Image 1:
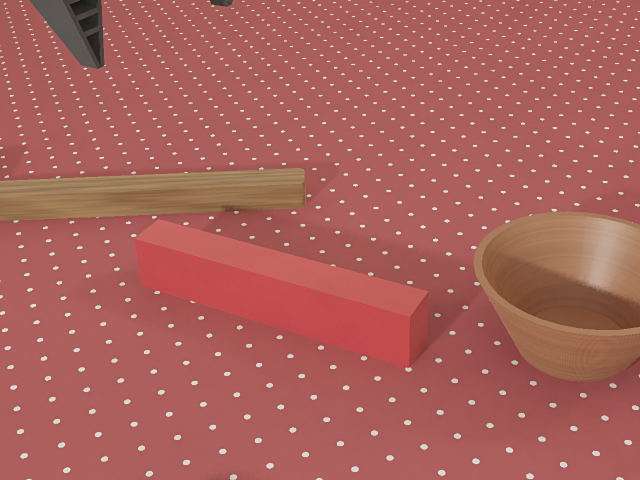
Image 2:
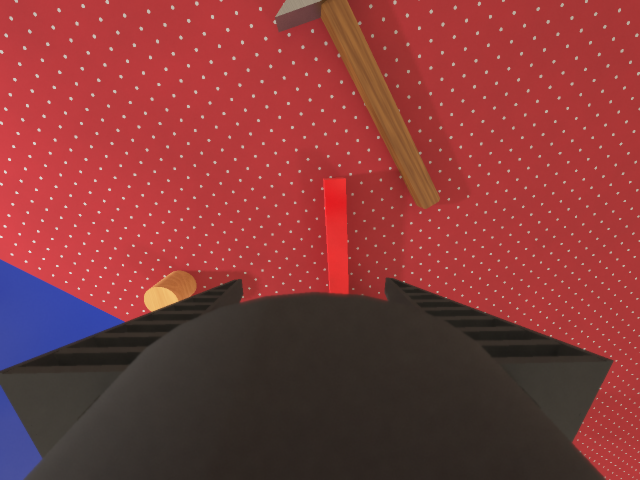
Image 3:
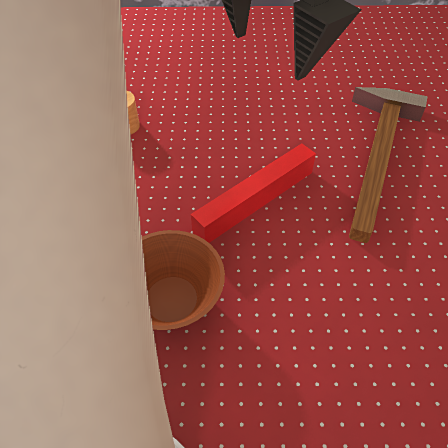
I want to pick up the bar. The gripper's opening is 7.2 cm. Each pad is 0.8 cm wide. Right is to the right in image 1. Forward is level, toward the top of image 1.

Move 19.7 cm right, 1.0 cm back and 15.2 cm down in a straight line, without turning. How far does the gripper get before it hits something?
About 17.3 cm
